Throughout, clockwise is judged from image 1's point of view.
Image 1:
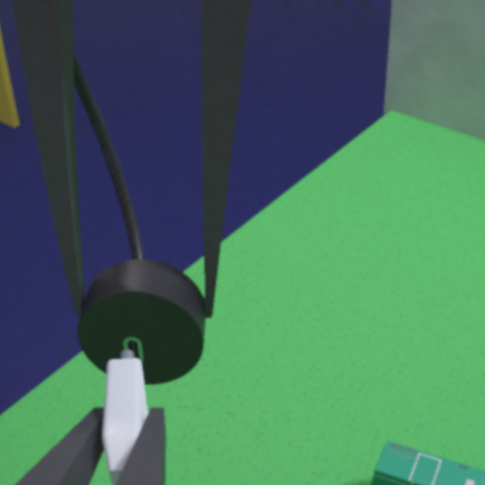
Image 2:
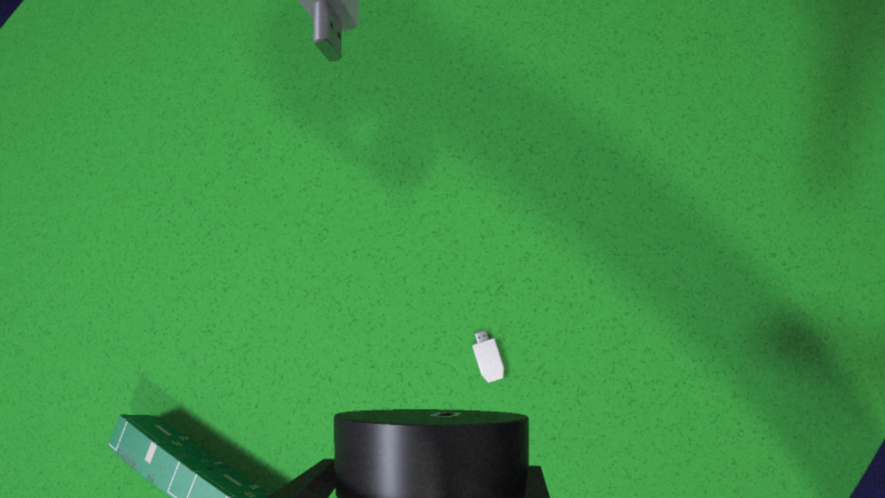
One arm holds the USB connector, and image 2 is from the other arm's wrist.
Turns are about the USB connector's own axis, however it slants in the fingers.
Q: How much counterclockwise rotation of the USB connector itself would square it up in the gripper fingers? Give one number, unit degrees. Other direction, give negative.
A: 2
